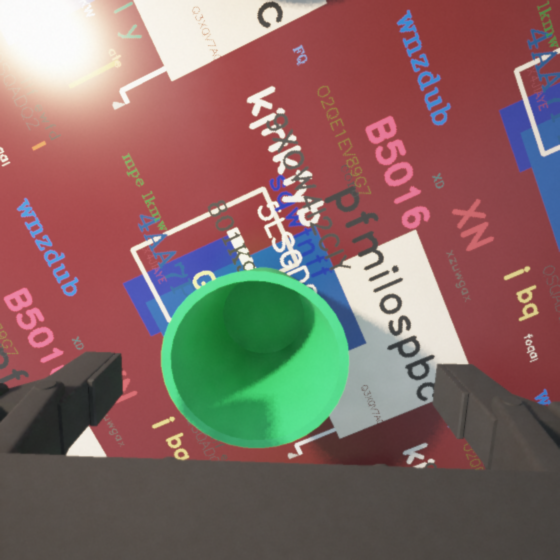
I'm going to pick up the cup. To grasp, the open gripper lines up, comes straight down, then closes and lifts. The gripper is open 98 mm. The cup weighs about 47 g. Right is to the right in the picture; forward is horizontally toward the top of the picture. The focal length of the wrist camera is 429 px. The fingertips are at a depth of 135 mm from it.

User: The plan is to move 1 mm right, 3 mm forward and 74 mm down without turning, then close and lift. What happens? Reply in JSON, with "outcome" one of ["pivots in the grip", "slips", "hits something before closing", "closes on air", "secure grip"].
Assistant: {"outcome": "secure grip"}

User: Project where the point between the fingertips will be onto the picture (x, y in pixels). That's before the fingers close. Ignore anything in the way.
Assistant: (282, 308)

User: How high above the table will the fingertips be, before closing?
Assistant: 24 mm

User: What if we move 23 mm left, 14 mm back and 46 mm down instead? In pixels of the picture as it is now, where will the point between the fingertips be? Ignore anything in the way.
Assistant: (224, 363)

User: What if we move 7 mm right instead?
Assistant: (300, 378)

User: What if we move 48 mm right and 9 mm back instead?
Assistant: (429, 404)
